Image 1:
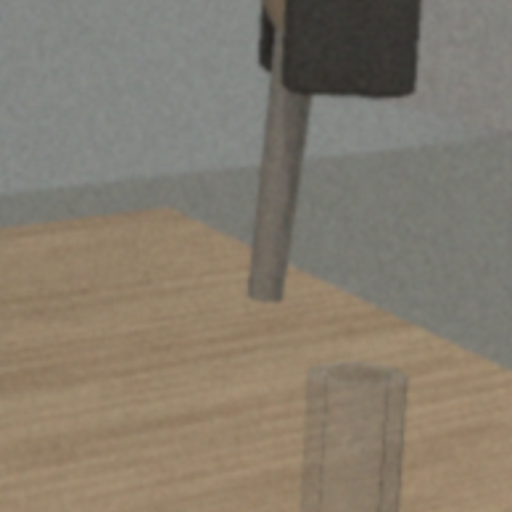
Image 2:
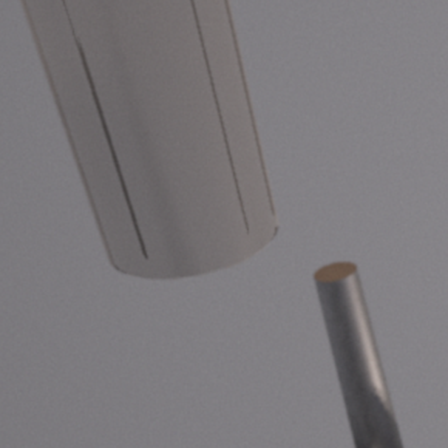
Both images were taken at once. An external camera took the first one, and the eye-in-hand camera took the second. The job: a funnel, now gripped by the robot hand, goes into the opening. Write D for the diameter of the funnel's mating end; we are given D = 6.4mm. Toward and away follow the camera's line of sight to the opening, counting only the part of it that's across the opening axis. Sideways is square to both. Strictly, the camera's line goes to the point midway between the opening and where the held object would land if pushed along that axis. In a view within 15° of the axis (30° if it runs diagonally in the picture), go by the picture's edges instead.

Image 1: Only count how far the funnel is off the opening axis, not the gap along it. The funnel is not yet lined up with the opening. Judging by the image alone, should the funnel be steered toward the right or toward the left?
Toward the right
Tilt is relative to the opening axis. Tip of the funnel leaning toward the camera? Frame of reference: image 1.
No
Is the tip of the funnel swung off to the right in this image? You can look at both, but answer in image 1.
No.
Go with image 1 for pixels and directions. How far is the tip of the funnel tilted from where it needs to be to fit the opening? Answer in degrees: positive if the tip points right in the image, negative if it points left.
-4.1°
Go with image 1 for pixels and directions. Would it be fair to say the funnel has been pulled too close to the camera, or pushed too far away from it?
pulled
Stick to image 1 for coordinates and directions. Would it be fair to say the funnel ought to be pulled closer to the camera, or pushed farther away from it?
pushed
